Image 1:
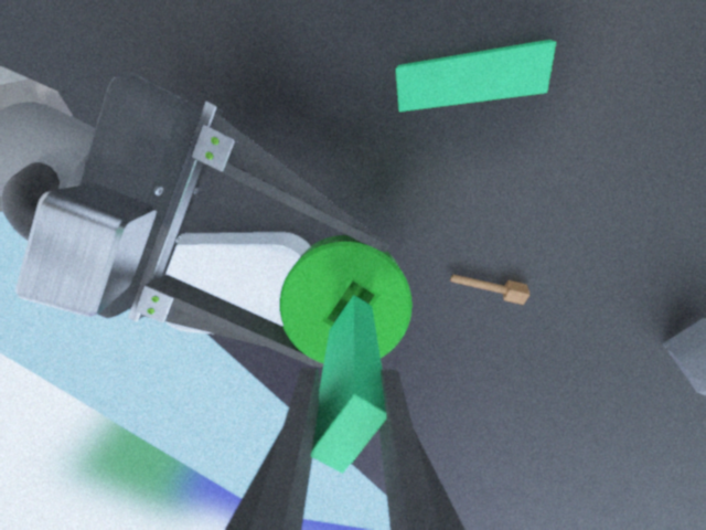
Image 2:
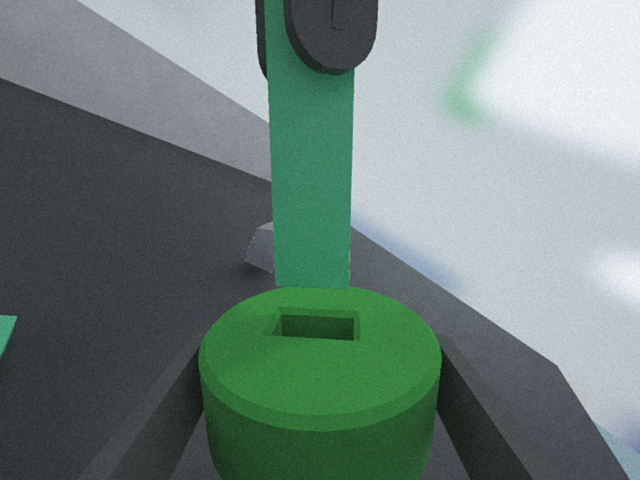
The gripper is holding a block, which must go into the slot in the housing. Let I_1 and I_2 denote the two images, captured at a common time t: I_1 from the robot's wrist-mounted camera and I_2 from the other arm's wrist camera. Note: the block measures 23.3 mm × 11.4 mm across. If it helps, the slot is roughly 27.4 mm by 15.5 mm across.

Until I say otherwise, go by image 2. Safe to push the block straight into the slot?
Yes. It's lined up and straight, so guide it straight in.
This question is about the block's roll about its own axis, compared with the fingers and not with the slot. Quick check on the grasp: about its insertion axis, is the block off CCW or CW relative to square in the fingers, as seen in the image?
CW
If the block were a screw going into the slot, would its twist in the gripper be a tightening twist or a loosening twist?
It would be a tightening twist of 32.0 degrees.
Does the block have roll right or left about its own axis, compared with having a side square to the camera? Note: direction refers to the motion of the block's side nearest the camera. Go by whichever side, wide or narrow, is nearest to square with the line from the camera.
Left
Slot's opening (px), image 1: [350, 307]
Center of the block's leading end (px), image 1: [350, 318]
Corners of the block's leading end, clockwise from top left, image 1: [353, 294], [372, 306], [347, 340], [329, 330]
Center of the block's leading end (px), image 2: [314, 281]
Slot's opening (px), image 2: [314, 322]
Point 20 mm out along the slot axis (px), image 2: [313, 267]
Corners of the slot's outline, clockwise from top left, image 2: [281, 309], [354, 313], [354, 337], [269, 331]
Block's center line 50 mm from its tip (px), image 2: [313, 120]
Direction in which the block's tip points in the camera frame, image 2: [0.00, 0.97, 0.24]
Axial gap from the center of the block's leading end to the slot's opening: 15.2 mm
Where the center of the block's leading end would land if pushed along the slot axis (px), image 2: [314, 322]
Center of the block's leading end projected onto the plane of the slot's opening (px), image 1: [350, 307]
